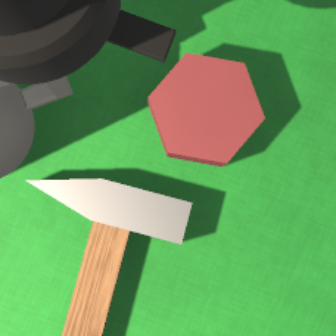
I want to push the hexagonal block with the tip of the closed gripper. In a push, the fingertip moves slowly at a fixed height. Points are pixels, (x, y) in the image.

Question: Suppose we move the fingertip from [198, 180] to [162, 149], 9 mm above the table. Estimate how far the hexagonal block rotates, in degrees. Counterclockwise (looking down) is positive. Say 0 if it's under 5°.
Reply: -13
